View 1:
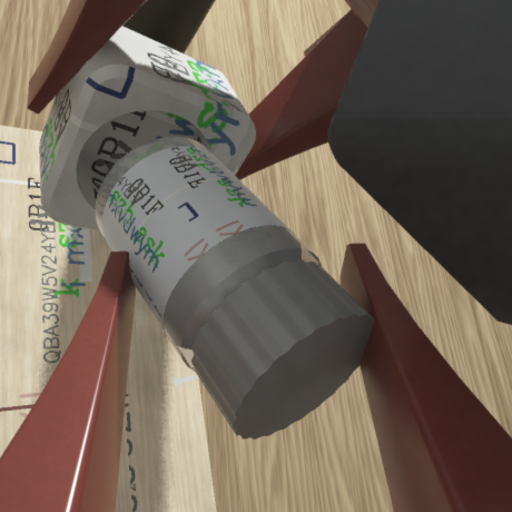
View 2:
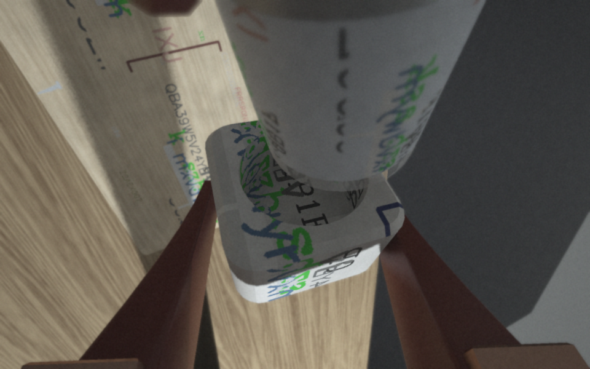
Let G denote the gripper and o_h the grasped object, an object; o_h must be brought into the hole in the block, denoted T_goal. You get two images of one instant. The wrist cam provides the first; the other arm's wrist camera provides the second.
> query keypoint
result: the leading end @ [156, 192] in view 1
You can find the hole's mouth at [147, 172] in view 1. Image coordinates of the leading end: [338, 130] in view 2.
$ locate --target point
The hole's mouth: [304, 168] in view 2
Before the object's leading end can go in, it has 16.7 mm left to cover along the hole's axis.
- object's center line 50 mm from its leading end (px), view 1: [303, 373]
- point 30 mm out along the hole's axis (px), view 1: [171, 258]
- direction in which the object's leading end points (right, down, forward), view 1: [-0.54, -0.61, 0.59]
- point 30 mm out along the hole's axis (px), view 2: [323, 49]
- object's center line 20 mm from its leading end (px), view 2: [342, 36]
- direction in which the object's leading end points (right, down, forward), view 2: [0.13, 0.43, 0.89]
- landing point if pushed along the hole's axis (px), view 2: [324, 182]
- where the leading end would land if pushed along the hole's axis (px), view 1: [143, 149]
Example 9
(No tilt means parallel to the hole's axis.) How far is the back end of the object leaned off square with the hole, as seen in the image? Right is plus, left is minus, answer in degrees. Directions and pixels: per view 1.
15°
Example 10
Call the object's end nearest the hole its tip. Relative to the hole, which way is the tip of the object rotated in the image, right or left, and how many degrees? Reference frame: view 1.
Left, 15 degrees
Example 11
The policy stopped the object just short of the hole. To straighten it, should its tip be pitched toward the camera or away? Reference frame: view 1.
Its tip should be pitched away from the camera.
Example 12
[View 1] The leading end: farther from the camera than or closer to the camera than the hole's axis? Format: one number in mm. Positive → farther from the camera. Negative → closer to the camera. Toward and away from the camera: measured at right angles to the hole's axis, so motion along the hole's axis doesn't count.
-6.5
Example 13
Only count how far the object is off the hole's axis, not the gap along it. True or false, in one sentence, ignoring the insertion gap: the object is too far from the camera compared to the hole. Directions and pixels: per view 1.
False, it is not too far from the camera.
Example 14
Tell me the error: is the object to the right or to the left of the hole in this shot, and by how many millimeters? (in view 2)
To the right, 5.7 millimeters
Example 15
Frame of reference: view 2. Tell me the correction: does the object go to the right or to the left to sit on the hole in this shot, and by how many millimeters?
To the left, 5.7 millimeters
